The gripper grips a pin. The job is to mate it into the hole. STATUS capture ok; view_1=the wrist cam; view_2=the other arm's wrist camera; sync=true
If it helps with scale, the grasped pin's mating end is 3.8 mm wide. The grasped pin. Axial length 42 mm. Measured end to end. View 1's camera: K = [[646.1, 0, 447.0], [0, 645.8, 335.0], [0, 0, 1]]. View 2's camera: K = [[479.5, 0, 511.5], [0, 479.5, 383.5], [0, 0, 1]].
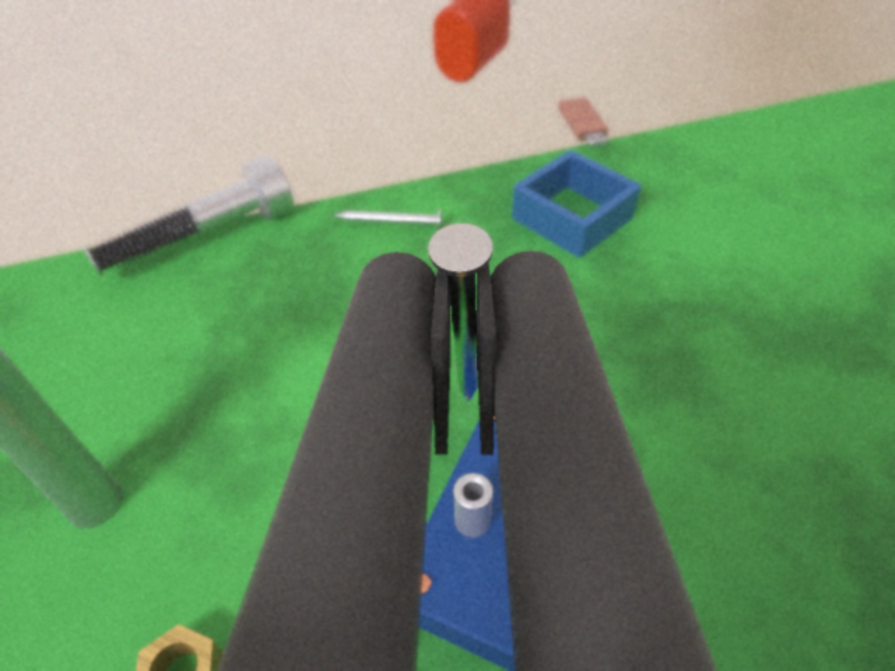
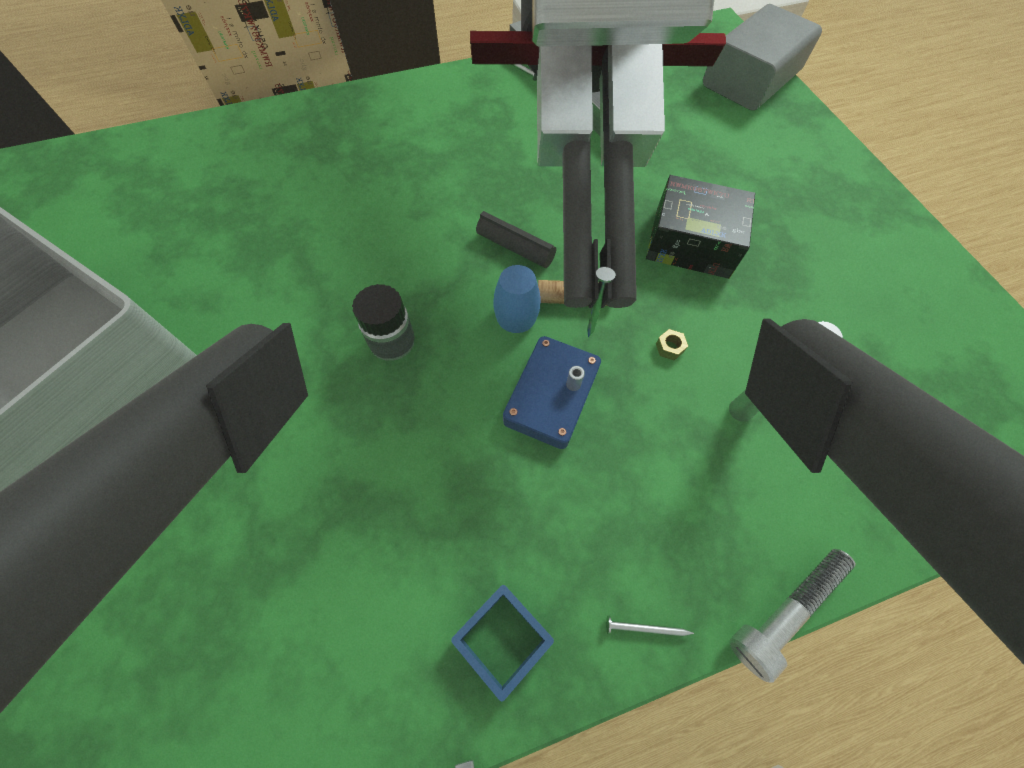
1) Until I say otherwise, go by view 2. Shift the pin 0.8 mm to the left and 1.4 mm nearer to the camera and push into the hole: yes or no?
No. Tilt the pin's rear end 8° nearer to the camera, pivoting on its tip. Then make that move, and push it straight in.
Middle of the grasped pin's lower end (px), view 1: (468, 400)
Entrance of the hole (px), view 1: (473, 489)
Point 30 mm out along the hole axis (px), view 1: (474, 413)
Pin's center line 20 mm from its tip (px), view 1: (465, 340)
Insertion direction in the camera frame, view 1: [0.02, 0.66, 0.75]
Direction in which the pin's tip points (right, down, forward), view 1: [0.05, 0.56, 0.83]
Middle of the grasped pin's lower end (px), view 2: (588, 337)
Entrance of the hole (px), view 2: (576, 372)
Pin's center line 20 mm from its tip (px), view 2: (596, 309)
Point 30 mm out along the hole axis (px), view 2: (584, 345)
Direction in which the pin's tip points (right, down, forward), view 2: [-0.04, 0.56, 0.83]
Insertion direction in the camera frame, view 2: [-0.01, 0.44, 0.90]
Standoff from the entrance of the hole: 36.0 mm
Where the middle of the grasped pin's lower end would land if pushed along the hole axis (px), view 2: (578, 370)
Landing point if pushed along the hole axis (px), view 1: (468, 494)
